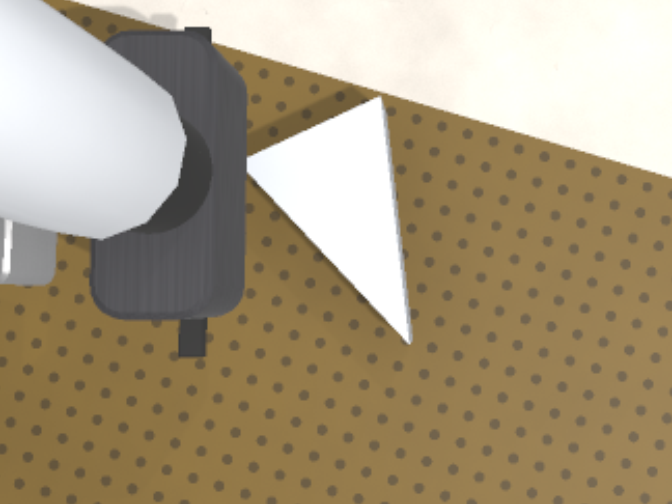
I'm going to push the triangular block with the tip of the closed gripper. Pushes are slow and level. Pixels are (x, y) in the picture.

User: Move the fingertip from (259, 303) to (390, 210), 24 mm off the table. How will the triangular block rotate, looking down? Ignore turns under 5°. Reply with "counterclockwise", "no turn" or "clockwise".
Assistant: counterclockwise
